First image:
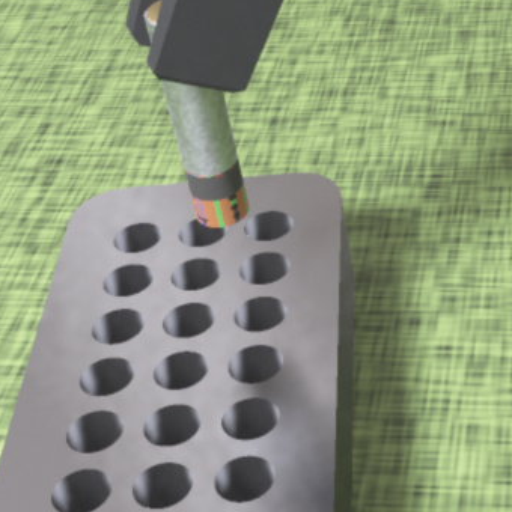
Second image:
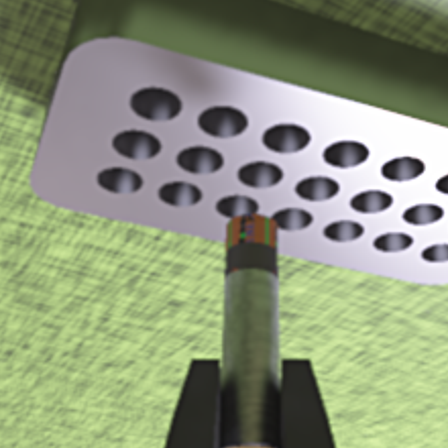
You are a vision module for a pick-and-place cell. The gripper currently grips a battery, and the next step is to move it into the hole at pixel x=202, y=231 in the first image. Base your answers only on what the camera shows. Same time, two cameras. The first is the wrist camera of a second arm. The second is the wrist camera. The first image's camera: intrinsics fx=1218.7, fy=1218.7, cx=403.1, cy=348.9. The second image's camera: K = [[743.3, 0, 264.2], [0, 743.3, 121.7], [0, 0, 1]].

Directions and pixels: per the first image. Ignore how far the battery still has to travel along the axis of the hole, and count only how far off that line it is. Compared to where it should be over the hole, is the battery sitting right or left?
right
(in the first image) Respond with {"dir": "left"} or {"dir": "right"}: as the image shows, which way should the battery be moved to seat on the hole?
{"dir": "left"}
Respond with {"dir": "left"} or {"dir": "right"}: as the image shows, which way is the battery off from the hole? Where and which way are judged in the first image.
{"dir": "right"}
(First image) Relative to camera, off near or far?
Near
